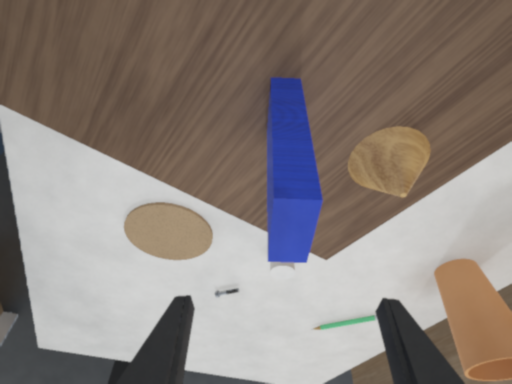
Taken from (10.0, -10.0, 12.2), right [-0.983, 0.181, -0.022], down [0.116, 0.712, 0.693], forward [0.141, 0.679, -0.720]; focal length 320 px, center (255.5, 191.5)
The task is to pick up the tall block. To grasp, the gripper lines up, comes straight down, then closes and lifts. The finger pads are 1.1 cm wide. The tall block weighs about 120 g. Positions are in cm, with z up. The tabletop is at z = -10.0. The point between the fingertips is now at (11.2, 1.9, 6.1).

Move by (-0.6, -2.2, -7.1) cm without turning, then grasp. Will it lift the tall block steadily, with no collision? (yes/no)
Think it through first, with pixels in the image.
Open fingertips: (214, 148) and (358, 149)
Their height above the table: 8.9 cm
Way in: clear.
The fingers overlap it by 3.3 cm from their tips.
Width at the pads: 2.2 cm
Once gripped, the pads press on it head-on.
Weight: about 120 g
Center of mass: (286, 157), 2.4 cm horizontally from the middle of where it's gripped
The pads can hold that.
Answer: yes
